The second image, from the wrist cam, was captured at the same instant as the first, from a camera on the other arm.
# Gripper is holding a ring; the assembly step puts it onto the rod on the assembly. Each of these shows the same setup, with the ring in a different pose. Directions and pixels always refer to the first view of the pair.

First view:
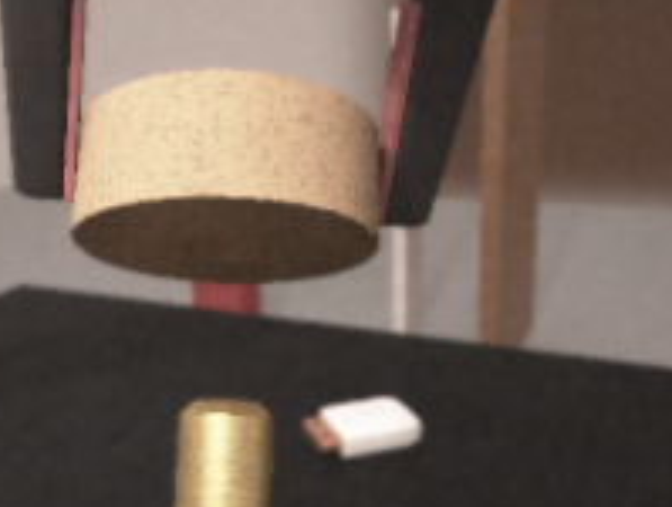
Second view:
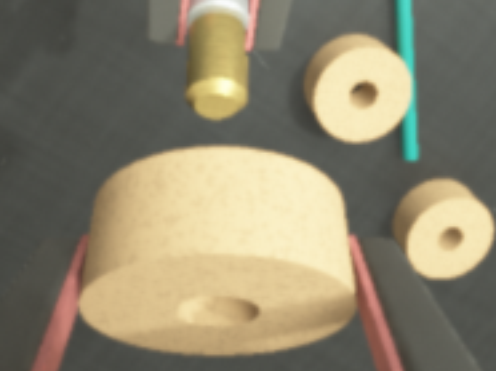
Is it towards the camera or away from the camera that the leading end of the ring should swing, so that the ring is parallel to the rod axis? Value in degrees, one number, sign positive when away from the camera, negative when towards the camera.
0
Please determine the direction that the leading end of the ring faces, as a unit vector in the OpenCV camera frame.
[-0.04, 0.96, -0.26]

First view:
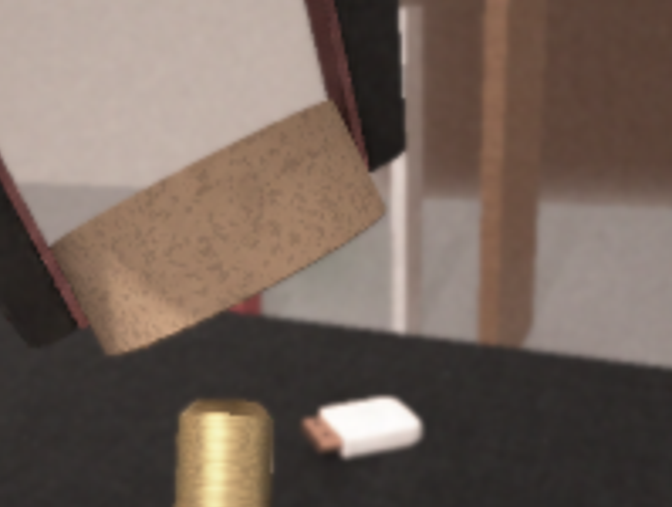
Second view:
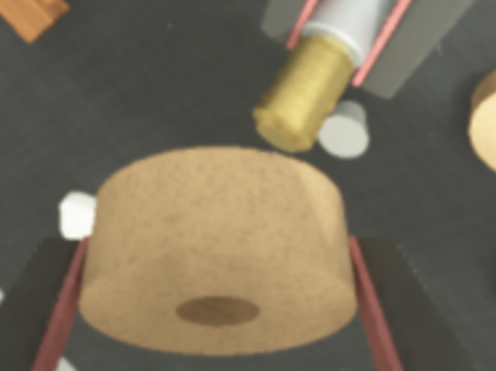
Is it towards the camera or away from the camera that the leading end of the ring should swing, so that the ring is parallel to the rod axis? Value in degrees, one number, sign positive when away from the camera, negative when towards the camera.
-20
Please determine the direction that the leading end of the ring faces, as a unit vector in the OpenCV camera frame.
[0.46, 0.89, 0.06]

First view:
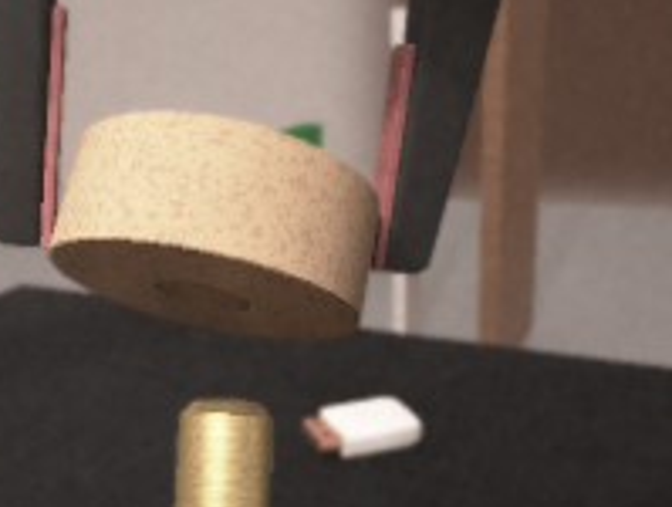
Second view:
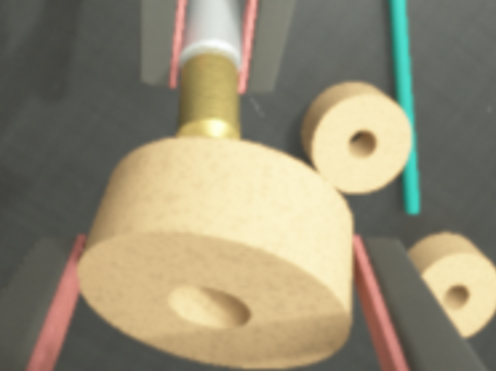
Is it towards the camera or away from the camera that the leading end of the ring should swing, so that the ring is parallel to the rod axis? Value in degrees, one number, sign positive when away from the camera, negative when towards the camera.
1
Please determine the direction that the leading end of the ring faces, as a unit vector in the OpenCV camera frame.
[-0.21, 0.94, -0.28]
